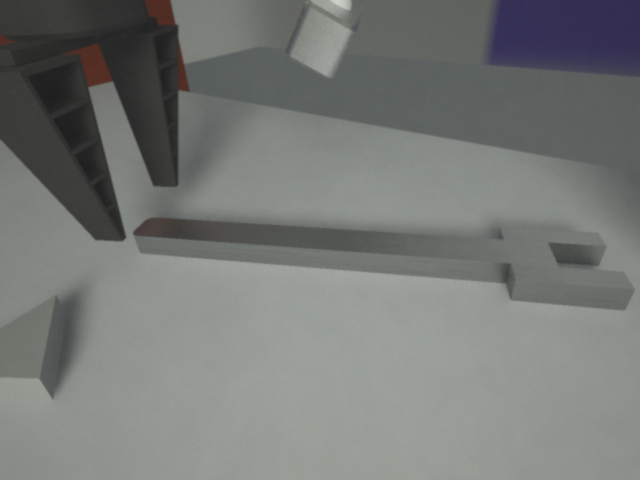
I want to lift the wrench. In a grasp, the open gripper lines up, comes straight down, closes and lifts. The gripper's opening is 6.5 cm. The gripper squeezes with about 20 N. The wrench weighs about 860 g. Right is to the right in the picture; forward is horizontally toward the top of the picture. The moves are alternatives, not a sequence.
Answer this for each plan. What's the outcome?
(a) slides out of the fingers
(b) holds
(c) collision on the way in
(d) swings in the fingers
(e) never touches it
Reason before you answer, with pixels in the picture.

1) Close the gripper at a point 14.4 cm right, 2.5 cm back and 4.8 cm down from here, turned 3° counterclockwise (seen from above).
Open fingertips: (369, 320) and (370, 255)
Their height above the table: -1.9 cm
Way in: a finger hits the table at (385, 301).
Answer: c

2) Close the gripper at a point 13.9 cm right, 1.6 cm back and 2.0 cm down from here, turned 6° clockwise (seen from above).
Open fingertips: (350, 272) and (369, 215)
Their height above the table: 0.9 cm
Way in: clear.
The fingers overlap it by 0.5 cm from their tips.
Width at the pads: 2.4 cm
Once gripped, the pads press on it head-on.
Weight: about 860 g
Center of mass: (374, 251), 0.9 cm horizontally from the middle of where it's gripped
The pads can hold that.
Answer: b

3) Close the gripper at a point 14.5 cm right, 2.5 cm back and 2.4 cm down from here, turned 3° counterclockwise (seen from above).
Open fingertips: (372, 289) and (373, 227)
Their height above the table: 0.5 cm
Way in: clear.
The fingers overlap it by 0.9 cm from their tips.
Width at the pads: 2.5 cm
Once gripped, the pads press on it about 5° from head-on.
Weight: about 860 g
Center of mass: (374, 251), 0.1 cm horizontally from the middle of where it's gripped
The pads can hold that.
Answer: b

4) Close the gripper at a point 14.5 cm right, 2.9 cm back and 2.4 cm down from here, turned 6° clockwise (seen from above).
Open fingertips: (362, 293) and (380, 230)
Their height above the table: 0.5 cm
Way in: clear.
The fingers overlap it by 0.9 cm from their tips.
Width at the pads: 2.4 cm
Once gripped, the pads press on it head-on.
Weight: about 860 g
Center of mass: (374, 251), 0.1 cm horizontally from the middle of where it's gripped
The pads can hold that.
Answer: b

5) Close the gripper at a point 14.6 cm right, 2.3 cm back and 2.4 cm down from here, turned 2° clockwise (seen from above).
Open fingertips: (368, 285) and (377, 224)
Their height above the table: 0.5 cm
Way in: clear.
The fingers overlap it by 0.9 cm from their tips.
Width at the pads: 2.3 cm
Once gripped, the pads press on it head-on.
Weight: about 860 g
Center of mass: (374, 251), 0.1 cm horizontally from the middle of where it's gripped
The pads can hold that.
Answer: b
